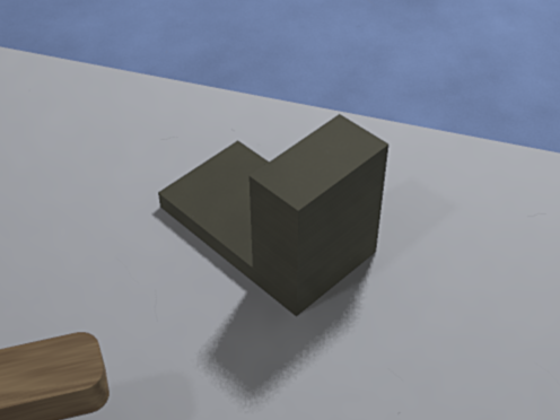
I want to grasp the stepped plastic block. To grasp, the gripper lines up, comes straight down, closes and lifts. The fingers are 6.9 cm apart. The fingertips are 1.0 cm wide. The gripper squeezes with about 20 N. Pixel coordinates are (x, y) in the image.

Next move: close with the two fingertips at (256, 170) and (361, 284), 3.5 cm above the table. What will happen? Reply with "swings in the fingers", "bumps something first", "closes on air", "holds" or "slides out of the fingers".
holds
